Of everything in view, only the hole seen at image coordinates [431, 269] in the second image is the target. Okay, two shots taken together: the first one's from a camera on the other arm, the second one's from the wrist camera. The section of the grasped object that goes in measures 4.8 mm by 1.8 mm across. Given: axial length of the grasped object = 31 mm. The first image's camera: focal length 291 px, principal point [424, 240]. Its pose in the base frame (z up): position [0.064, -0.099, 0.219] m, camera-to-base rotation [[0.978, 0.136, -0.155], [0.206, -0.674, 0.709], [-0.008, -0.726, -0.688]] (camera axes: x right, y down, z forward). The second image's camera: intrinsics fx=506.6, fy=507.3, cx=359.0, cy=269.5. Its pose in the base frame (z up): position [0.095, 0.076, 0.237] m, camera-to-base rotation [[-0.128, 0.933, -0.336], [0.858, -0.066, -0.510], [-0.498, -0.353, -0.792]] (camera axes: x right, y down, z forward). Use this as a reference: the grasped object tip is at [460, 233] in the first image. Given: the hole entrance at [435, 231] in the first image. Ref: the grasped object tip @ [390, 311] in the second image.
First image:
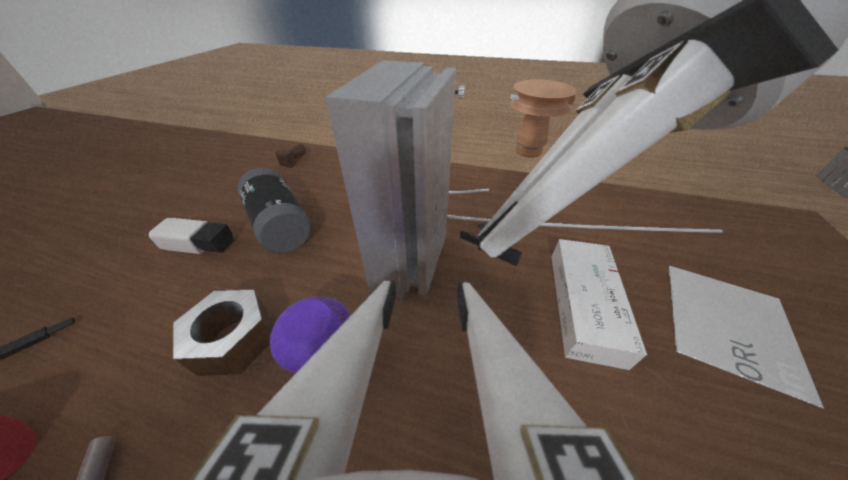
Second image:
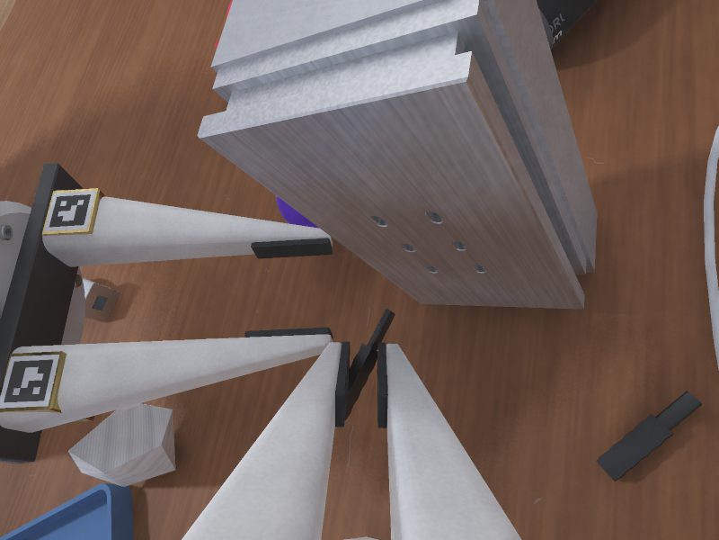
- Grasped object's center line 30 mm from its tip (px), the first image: [516, 258]
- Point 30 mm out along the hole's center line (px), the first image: [489, 241]
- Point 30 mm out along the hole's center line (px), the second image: [415, 374]
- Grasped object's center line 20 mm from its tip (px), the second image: [356, 377]
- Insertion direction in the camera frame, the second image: [0.18, -0.94, 0.30]
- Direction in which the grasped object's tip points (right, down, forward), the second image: [0.47, -0.88, 0.11]
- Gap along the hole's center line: 14.9 mm
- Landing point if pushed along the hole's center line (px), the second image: [399, 260]
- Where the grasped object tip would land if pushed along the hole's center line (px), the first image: [432, 228]

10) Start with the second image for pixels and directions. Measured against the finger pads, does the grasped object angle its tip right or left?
Right

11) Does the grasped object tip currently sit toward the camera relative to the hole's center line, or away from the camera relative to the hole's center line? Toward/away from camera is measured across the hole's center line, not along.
Toward

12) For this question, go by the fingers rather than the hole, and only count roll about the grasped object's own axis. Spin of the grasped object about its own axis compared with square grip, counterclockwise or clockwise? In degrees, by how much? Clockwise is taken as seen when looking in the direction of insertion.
Counterclockwise, 26 degrees

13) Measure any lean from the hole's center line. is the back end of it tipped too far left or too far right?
left

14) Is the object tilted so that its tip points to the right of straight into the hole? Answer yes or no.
yes

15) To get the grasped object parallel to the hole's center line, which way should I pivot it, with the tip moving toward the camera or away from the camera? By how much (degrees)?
Away, 9 degrees

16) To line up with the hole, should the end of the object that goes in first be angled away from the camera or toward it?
away

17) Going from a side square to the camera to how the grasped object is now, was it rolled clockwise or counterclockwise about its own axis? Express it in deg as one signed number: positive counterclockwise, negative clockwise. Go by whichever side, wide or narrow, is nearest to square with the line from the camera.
+25
